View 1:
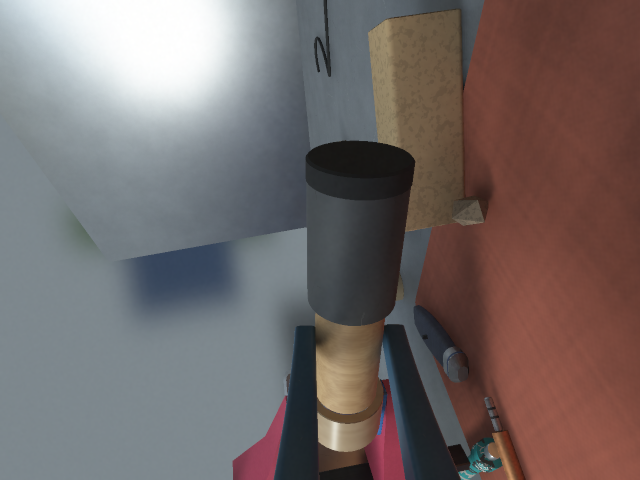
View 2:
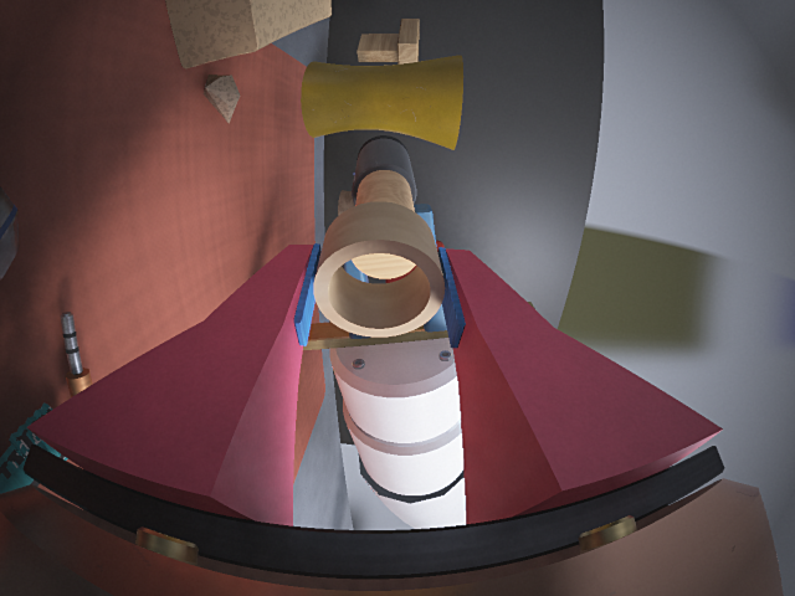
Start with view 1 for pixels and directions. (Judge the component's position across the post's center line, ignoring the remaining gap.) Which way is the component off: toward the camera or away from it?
Away from the camera, 7.1 mm.
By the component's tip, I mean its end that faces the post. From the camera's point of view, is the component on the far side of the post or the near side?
The far side
